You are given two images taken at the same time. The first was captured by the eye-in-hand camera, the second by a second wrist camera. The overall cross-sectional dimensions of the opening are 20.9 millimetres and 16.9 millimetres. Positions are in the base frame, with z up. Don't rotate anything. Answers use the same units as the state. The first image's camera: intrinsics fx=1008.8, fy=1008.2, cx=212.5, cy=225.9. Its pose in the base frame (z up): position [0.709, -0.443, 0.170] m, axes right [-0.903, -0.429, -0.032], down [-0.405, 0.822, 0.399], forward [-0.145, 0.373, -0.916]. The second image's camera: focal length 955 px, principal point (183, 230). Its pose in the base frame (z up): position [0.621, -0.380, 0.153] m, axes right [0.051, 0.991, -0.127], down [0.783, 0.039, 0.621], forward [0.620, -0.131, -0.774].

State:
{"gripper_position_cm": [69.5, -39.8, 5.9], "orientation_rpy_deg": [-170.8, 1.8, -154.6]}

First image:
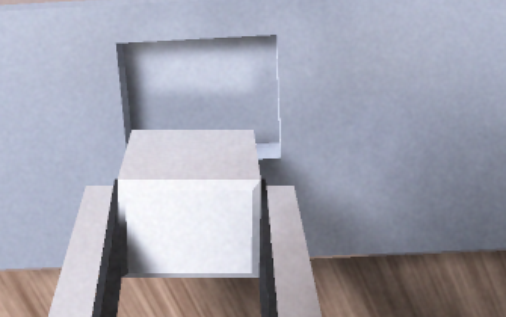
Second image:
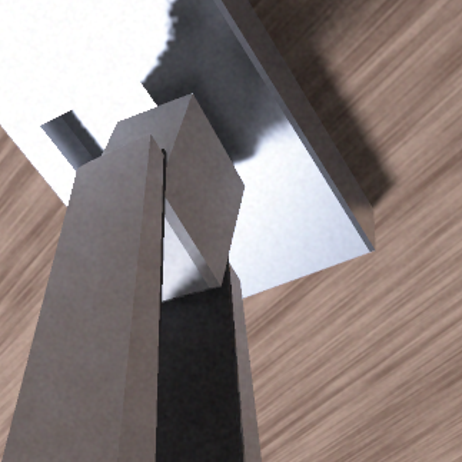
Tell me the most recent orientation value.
[-170.8, 1.8, -154.6]

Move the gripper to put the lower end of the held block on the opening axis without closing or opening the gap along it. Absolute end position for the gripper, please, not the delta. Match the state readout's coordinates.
[69.8, -40.7, 5.9]
